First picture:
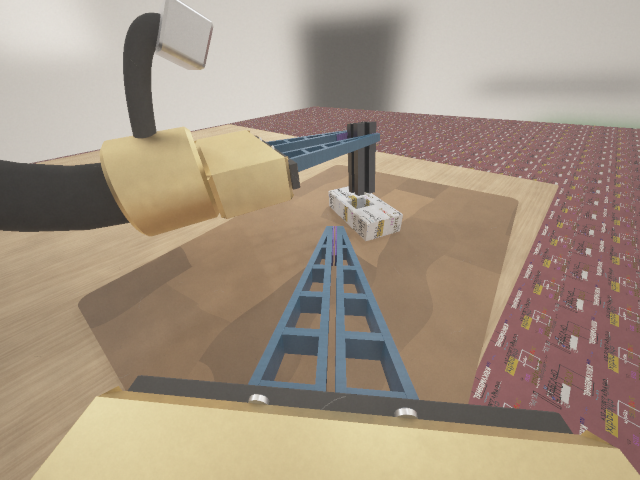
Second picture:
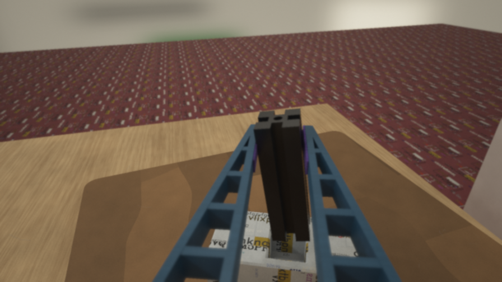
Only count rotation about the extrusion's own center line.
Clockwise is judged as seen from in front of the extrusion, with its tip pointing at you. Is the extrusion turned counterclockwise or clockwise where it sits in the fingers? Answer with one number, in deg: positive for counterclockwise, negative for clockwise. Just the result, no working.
4
